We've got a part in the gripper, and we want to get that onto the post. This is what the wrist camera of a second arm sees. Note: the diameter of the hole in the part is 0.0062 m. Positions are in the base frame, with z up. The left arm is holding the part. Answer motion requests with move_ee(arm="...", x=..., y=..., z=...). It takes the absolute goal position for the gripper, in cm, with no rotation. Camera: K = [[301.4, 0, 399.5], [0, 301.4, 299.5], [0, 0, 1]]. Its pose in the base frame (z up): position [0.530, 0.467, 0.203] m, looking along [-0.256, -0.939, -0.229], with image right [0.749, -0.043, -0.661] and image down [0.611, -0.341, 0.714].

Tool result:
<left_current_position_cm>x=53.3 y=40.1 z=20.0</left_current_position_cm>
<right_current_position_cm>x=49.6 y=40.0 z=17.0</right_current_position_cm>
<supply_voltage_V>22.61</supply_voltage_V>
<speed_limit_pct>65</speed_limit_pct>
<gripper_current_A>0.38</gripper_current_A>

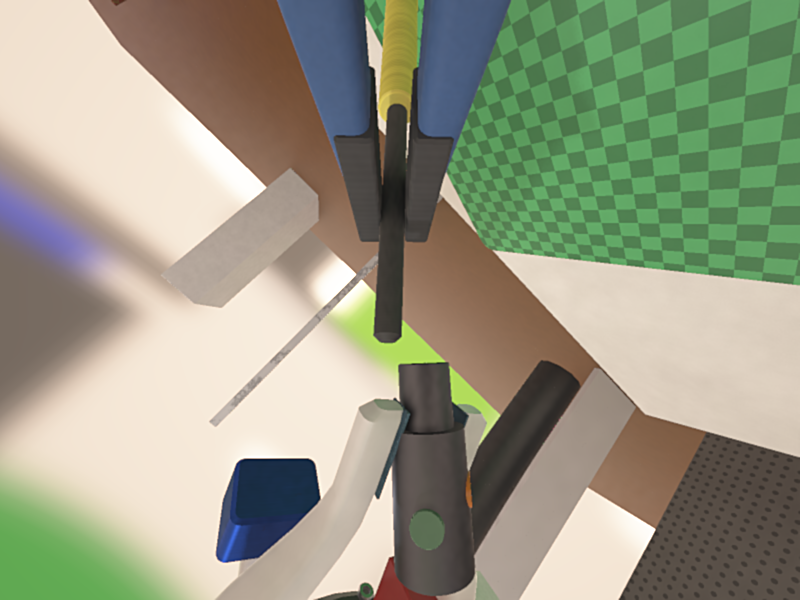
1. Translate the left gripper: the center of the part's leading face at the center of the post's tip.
move_ee(arm="left", x=52.5, y=40.8, z=20.2)
